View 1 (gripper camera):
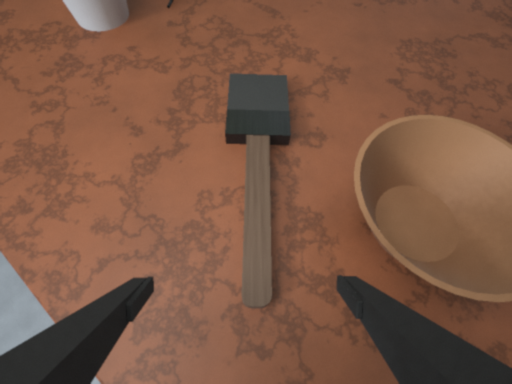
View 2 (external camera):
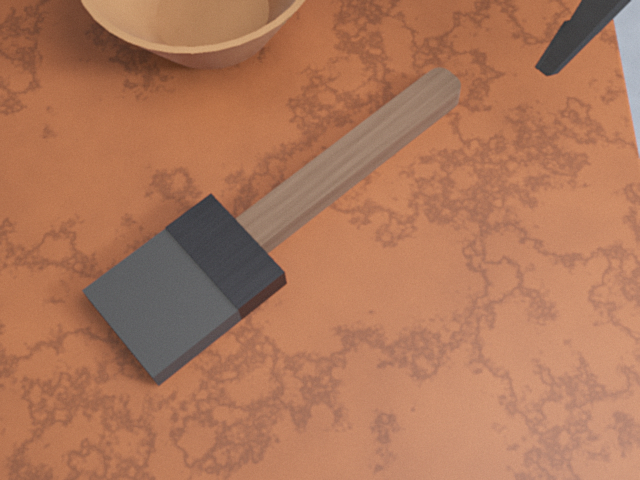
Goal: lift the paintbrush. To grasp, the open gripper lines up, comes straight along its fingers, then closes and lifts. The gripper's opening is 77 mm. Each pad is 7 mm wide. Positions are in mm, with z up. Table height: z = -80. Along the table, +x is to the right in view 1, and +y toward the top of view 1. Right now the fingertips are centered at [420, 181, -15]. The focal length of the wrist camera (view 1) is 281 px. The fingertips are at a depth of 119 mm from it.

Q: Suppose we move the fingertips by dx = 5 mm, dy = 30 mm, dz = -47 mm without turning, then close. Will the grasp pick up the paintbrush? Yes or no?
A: No

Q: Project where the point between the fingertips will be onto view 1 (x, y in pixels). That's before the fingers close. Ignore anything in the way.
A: [255, 246]

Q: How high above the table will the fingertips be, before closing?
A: 17 mm

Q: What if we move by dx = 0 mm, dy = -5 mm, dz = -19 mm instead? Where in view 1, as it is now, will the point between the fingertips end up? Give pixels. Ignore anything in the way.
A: [246, 301]

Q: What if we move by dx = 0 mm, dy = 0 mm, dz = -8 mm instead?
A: [246, 286]

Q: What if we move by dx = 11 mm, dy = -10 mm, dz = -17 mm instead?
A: [268, 312]

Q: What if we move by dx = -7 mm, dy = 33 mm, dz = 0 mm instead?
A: [232, 210]

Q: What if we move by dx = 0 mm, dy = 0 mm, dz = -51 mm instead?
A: [246, 299]

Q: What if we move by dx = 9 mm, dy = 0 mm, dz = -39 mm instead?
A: [262, 296]

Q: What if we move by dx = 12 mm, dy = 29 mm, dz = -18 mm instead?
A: [269, 233]

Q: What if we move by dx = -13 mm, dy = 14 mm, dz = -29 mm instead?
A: [221, 266]
